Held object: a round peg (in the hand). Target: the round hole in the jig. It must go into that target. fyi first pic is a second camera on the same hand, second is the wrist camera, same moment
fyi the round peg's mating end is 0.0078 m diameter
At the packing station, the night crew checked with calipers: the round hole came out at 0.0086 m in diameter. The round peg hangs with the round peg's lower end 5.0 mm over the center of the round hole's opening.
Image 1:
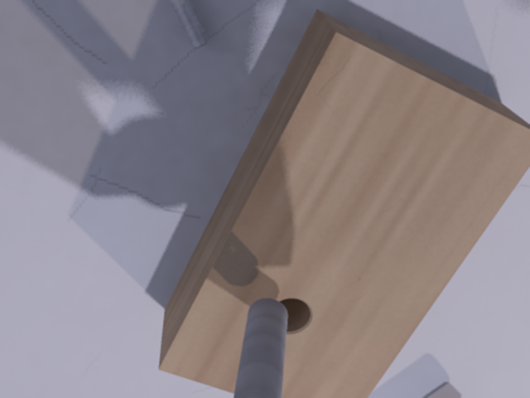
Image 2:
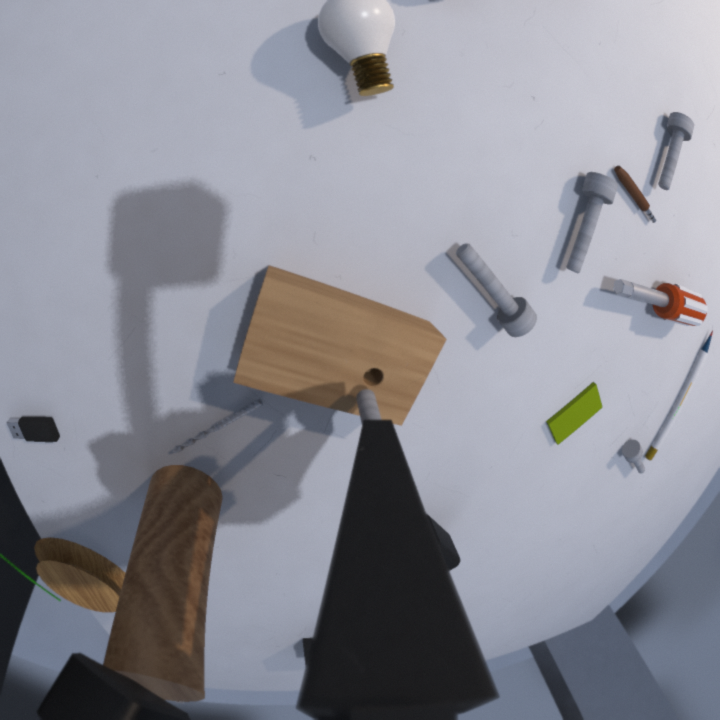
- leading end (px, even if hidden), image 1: (268, 312)
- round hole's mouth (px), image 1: (290, 316)
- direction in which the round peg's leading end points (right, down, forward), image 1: [0.07, -0.40, 0.91]
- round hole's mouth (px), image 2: (373, 377)
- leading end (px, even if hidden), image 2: (365, 395)
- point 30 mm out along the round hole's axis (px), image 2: (390, 417)
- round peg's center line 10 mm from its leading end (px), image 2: (369, 411)
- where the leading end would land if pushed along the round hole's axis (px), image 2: (363, 389)
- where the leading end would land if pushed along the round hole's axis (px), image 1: (266, 298)

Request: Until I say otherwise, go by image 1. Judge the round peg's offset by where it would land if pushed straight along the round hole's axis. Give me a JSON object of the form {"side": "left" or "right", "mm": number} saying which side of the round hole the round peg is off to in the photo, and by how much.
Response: {"side": "left", "mm": 4.4}

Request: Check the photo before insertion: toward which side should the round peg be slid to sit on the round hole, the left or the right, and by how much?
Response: The right, 4.4 mm

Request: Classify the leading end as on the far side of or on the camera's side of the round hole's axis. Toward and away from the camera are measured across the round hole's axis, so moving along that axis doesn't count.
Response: camera's side

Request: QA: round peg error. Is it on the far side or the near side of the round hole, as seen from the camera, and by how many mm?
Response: Near side, 5.5 mm

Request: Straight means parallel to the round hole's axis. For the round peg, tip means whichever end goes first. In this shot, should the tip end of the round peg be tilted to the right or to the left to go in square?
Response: It should be tilted to the left.

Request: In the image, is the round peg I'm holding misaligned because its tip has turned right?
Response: Yes

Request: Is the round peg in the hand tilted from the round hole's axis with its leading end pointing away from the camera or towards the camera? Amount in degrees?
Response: 3° away

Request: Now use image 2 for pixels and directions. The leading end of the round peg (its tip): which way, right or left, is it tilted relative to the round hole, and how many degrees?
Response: Right, 4°

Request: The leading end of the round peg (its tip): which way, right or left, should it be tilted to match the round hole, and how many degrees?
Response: Left, 4°
